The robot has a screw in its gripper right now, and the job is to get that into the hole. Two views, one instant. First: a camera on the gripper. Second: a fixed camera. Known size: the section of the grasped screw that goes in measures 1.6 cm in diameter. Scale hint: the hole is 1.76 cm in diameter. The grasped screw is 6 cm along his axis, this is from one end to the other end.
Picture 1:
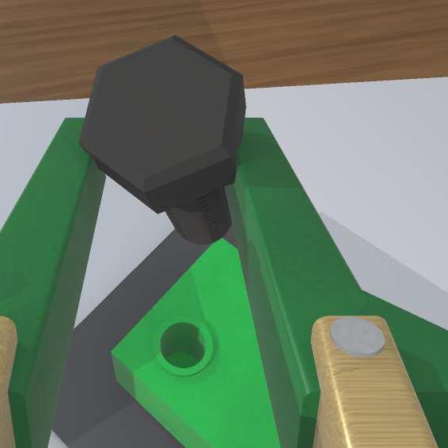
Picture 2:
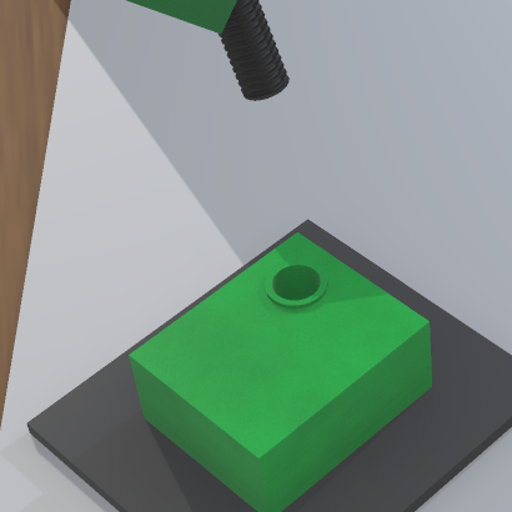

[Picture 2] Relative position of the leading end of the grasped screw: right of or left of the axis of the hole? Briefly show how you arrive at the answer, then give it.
Bottom at (266, 88), hole at (296, 282)
Gap along the axis ≈ 91.6 mm
Pushed straight in, it lands at (292, 287)
Its miss has a component of 4.4 px left
Scale that way ≈ 2.8 px/mm
Offset = 4.4 / 2.8 = 1.6 mm
Final answer: Left

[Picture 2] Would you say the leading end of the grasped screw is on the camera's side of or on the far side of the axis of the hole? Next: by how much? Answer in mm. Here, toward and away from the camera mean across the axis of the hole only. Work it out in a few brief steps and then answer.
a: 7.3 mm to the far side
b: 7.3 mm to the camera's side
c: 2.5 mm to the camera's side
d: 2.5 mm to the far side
Picture 2: bottom at (266, 88), hole at (296, 282)
Picture 1: bottom at (203, 215), hole at (183, 344)
Let g be the gap along the axis, d the offset away from picture 2's camera, and s the offset to the right in picture 2
s ≈ -1.6 mm
In picture 2 it looks 62.0 mm out along the axis: 0.7 g + 0.72 d = 62.0
In picture 1 it looks 2.8 mm across the axis (right is positive): -0.96 d - 0.27 s = 2.8
Solving: g = 91.1 mm, d = -2.5 mm
Final answer: c

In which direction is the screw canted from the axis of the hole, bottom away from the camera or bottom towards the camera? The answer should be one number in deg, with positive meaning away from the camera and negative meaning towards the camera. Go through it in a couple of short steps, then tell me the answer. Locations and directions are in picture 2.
If it were straight, the screw would be seen about 51° from end-on
It's seen about 65° from end-on
Its upper end leans 65 - 51 = 14° away from the camera, so its bottom points towards the camera
Final answer: -14

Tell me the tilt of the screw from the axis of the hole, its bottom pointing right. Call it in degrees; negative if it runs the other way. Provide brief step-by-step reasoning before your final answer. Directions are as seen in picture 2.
Bottom at (266, 88)
20 mm back along its center line: (245, 33)
If it were straight, that would be at (260, 37)
The difference has a component of 14.5 px left
At about 3.25 px/mm, that's 14.5 / 3.25 = 4.5 mm
Its upper end leans asin(4.5 / 20) = 13° that way, so its bottom points right
Final answer: 13

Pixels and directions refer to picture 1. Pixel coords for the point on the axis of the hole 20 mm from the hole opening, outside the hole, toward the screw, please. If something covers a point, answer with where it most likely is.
(184, 323)

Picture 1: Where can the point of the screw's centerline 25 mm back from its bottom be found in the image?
(189, 180)

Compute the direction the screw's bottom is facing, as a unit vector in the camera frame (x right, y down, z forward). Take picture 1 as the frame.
[0.18, 0.41, 0.89]

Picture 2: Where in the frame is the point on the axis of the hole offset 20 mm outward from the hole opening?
(291, 242)

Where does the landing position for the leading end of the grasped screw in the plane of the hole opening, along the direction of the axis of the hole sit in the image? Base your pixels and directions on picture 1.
(190, 347)

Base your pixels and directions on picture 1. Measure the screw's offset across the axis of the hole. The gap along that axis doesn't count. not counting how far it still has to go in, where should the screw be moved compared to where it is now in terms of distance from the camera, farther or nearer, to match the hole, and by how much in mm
farther, 0.8 mm

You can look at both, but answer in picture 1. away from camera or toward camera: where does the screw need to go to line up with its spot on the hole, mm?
away from camera, 0.8 mm
